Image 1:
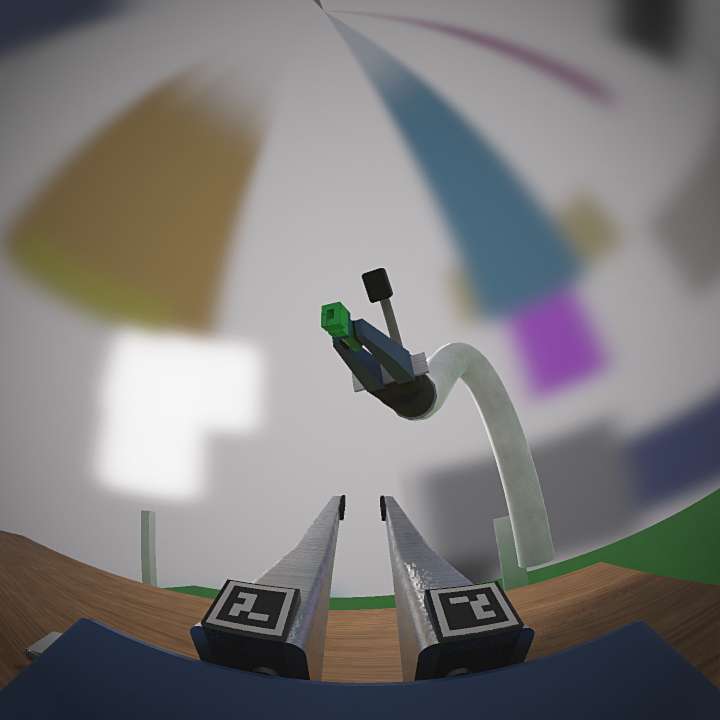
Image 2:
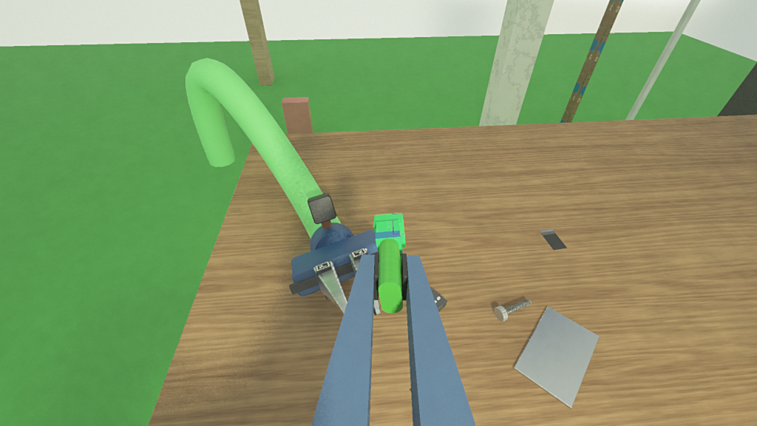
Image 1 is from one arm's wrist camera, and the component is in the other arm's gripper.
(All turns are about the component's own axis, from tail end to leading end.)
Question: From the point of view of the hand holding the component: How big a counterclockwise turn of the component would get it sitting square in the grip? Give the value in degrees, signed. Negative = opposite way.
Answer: -8

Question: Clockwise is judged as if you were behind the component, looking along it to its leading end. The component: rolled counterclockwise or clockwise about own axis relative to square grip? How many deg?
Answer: Counterclockwise, 8 degrees

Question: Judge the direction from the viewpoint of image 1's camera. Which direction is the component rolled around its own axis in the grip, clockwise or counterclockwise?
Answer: Clockwise

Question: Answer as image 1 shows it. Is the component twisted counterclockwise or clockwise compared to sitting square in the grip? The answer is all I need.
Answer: Clockwise
